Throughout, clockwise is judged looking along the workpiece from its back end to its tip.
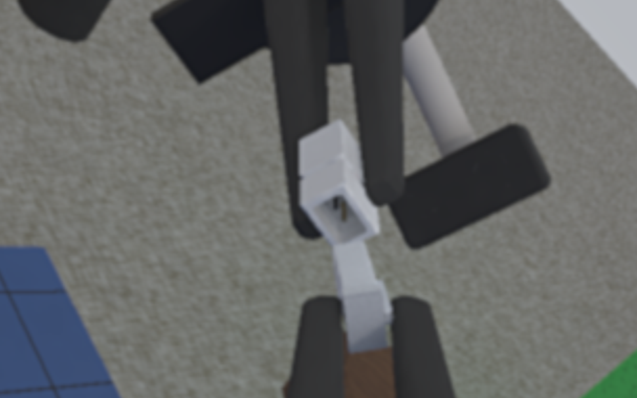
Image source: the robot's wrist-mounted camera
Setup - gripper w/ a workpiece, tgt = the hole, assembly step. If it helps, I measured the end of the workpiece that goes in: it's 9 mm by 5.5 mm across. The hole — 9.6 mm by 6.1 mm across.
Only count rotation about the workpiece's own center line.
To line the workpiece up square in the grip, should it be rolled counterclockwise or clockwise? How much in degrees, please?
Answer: 7° clockwise
